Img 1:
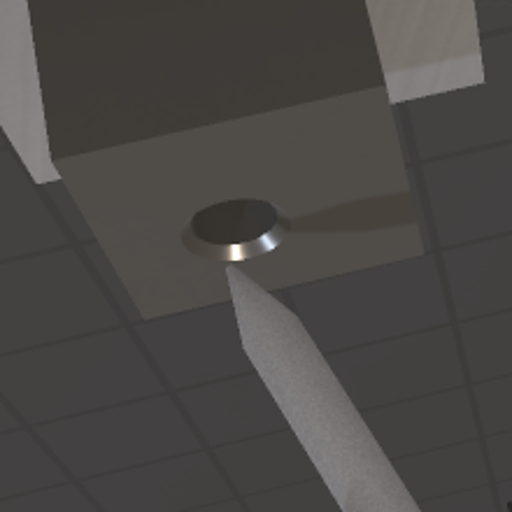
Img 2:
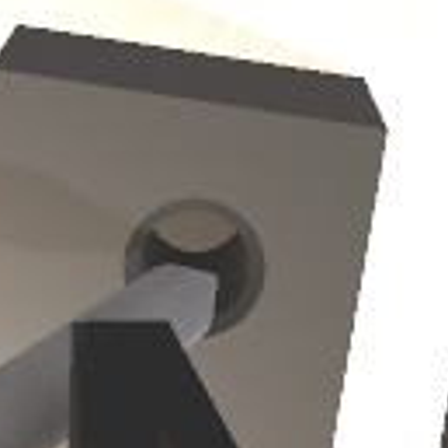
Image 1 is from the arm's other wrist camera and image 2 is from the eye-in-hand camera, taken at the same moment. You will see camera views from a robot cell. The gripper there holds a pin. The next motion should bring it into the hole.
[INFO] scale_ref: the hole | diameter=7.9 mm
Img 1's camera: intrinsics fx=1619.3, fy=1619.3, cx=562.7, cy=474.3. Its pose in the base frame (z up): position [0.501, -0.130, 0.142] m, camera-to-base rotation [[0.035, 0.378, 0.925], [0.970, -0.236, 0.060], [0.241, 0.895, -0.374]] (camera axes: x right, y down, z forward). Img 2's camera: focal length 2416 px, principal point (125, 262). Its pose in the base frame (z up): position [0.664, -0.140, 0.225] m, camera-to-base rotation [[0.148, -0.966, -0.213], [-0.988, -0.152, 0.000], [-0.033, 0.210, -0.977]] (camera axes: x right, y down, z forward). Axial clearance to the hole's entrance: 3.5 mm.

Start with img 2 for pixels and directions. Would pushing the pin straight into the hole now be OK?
Not yet. Tilt the pin's back end 18 degrees to the right, pivoting on its tip. Move the pin 1.2 mm to the left. Then push it straight in.
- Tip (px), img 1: (230, 267)
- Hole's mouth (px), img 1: (236, 230)
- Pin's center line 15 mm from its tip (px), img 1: (306, 390)
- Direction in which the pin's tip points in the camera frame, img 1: [-0.52, -0.76, 0.39]
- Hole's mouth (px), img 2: (194, 268)
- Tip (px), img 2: (211, 279)
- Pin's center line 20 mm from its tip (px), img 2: (111, 348)
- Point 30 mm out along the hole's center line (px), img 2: (191, 379)
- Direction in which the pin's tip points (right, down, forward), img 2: [0.34, -0.20, 0.92]
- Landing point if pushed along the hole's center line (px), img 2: (211, 268)
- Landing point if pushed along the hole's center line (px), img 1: (223, 235)
